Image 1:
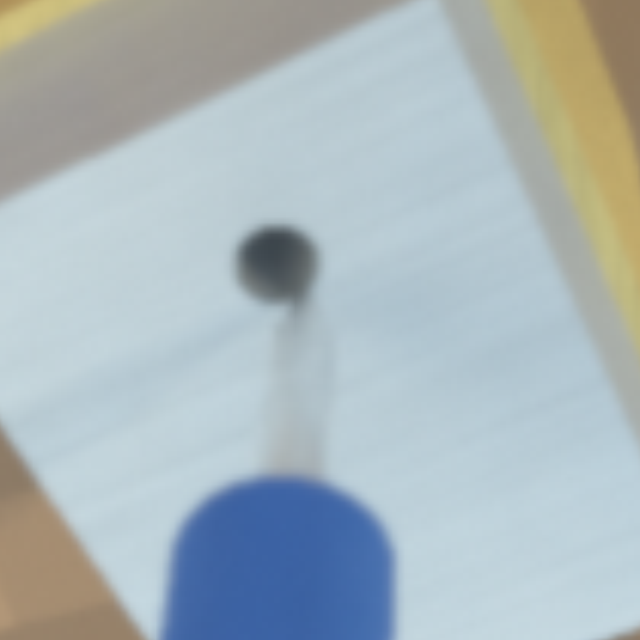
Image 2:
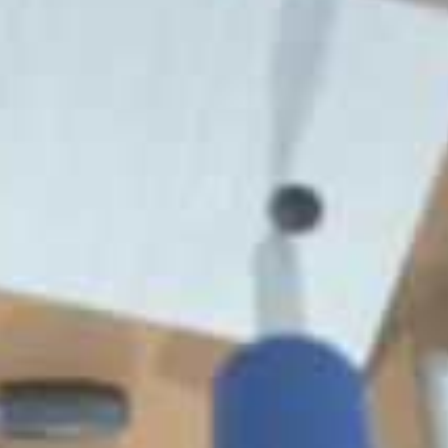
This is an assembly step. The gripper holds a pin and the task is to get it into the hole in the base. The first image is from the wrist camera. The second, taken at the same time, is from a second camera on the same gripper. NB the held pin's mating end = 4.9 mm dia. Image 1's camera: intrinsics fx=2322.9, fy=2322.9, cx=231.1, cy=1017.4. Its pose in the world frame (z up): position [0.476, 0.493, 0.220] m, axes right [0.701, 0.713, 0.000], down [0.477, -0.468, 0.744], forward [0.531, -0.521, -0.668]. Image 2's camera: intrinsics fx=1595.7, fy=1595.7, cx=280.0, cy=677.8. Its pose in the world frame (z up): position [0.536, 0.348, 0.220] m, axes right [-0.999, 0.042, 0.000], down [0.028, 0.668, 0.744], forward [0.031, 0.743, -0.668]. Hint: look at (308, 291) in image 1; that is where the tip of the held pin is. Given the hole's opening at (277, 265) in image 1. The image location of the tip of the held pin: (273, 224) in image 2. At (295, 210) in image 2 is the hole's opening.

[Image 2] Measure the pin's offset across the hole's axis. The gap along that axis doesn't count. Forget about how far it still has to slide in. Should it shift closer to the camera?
Yes
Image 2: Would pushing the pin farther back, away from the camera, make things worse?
Yes
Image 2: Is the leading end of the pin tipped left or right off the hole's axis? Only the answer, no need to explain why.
left
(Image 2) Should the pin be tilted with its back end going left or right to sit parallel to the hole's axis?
left
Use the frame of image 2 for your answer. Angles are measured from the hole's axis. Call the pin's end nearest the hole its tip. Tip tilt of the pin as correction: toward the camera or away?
As correction, the tip should be tilted 3.3° toward the camera.
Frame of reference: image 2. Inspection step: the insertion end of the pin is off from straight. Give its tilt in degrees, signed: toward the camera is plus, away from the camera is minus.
-3.3°
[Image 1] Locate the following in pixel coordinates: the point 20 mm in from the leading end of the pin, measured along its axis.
(292, 465)
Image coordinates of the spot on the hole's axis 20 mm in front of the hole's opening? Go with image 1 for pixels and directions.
(281, 434)
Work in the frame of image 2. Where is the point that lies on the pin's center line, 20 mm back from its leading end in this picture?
(281, 333)
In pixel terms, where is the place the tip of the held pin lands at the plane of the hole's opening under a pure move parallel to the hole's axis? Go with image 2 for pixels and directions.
(273, 216)
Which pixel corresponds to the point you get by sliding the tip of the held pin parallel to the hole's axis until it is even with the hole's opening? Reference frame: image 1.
(307, 280)
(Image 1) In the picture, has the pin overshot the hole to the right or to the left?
It has overshot to the right.
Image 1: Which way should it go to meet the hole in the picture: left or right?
Left
